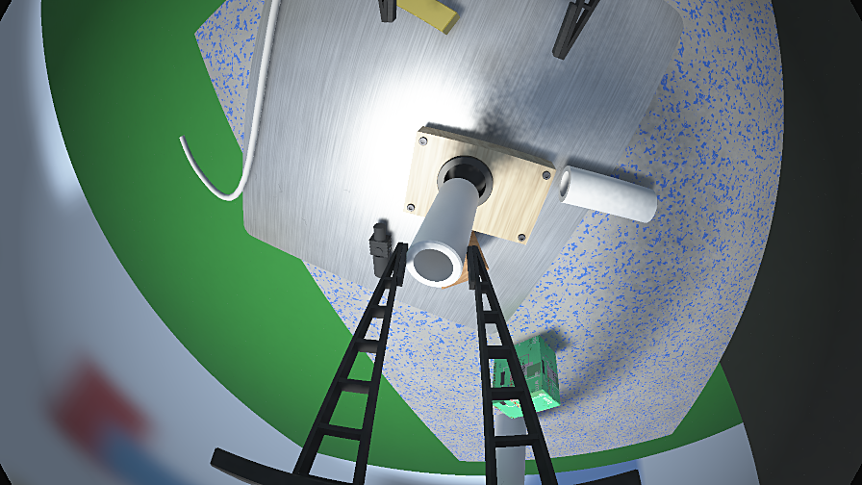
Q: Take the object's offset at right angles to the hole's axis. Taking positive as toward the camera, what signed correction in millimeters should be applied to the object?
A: +5 mm

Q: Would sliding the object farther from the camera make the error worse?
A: Yes

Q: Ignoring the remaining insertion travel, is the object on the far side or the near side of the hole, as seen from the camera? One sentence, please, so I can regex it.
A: It is on the far side.

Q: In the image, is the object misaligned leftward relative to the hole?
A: Yes

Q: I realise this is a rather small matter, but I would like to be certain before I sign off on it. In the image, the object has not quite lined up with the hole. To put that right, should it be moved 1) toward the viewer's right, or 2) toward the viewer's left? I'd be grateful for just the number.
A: 1

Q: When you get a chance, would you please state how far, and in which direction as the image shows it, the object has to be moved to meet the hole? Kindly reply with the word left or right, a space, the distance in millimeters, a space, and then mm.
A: right 2 mm

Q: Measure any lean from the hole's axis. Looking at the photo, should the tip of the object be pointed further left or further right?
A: It should be pointed further left.

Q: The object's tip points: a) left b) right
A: b

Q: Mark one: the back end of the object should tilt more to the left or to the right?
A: right
